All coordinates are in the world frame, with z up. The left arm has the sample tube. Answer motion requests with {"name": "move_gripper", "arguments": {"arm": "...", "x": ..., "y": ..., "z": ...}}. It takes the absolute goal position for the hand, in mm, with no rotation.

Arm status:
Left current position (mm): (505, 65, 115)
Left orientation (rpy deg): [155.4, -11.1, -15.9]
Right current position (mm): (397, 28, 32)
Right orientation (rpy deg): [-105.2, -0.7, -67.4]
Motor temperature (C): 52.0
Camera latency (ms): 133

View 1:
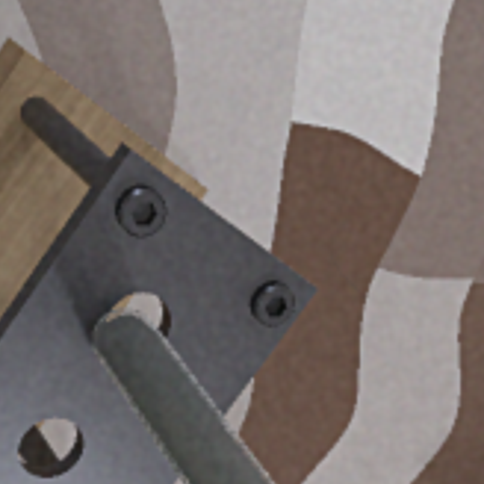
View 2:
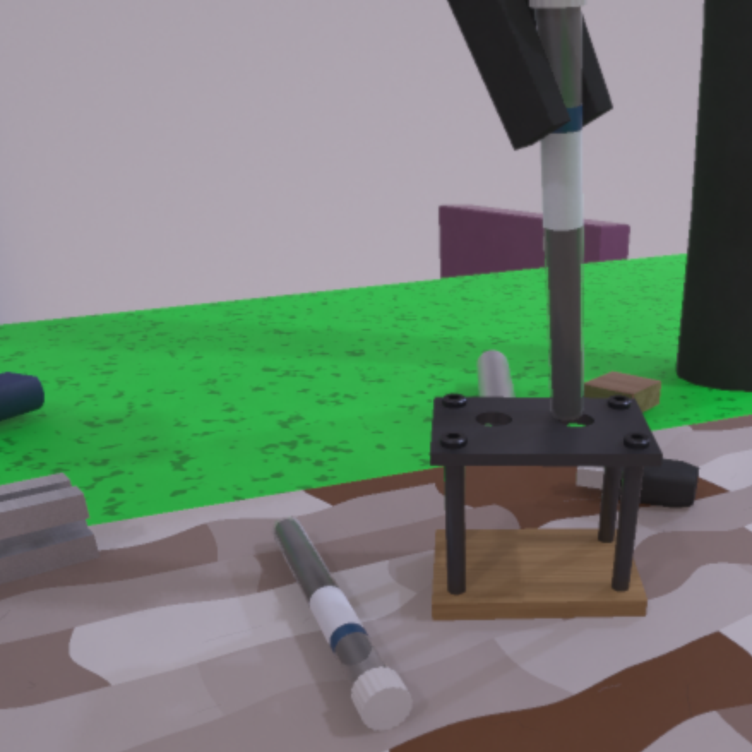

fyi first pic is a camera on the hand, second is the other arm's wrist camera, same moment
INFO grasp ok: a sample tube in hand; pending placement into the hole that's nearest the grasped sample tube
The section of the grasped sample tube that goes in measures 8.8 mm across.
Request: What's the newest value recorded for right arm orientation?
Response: [-105.2, -0.7, -67.4]
